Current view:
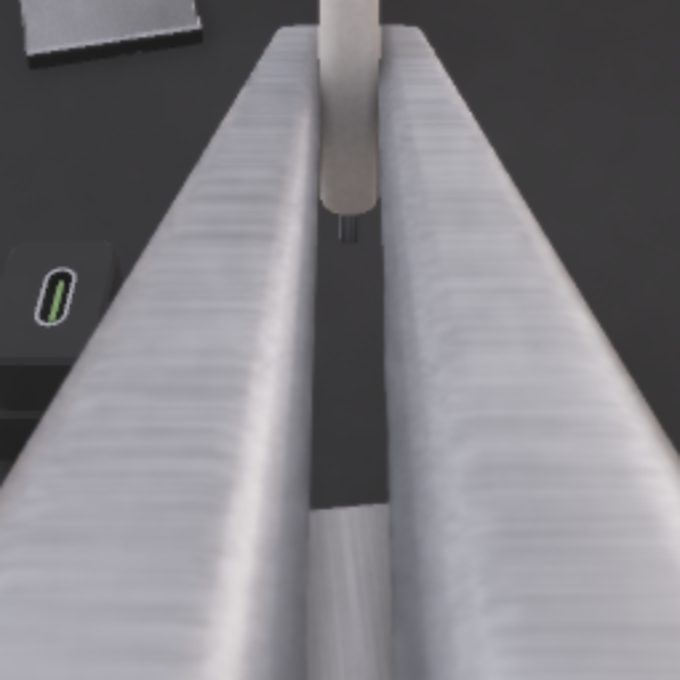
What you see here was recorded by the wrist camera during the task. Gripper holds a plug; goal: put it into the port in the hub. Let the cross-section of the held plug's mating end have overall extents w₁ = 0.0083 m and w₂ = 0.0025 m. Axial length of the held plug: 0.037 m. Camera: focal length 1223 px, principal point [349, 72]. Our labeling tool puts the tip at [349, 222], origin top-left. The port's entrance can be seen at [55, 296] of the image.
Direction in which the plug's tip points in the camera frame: [0.00, 0.81, 0.59]
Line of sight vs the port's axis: 45°
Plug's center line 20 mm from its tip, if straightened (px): [349, 96]
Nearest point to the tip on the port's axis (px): [46, 250]
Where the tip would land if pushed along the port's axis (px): [349, 268]

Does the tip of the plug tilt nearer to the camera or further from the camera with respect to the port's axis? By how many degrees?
0°

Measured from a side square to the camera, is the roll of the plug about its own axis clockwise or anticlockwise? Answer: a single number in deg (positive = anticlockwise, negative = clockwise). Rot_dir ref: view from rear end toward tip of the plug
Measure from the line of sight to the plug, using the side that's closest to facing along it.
0
